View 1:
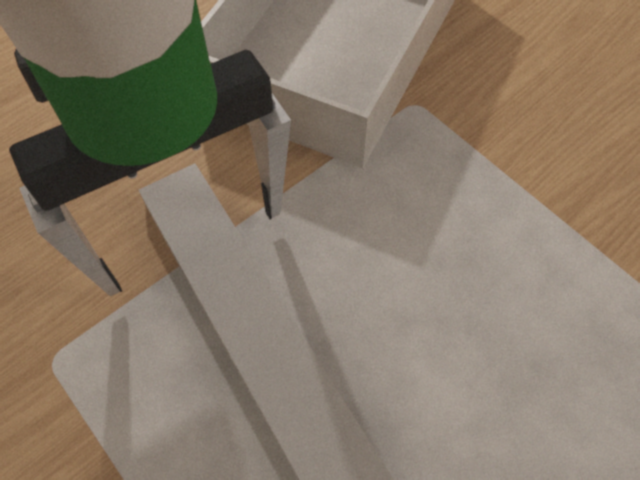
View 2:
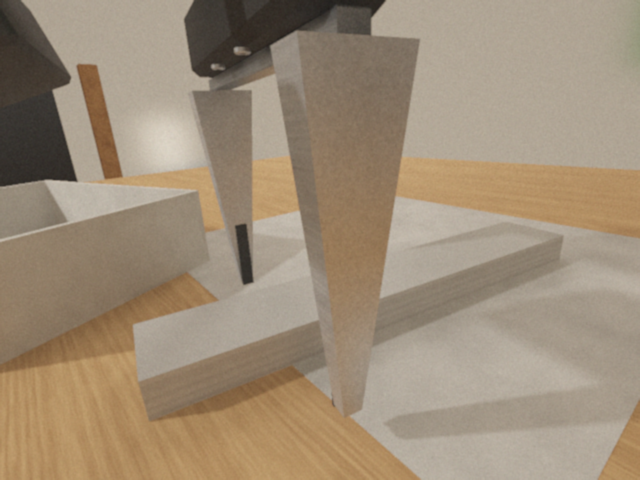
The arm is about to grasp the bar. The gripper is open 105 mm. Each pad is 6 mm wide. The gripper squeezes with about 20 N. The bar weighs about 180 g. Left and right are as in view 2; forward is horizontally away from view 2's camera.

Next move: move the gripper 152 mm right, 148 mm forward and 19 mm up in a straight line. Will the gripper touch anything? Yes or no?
No
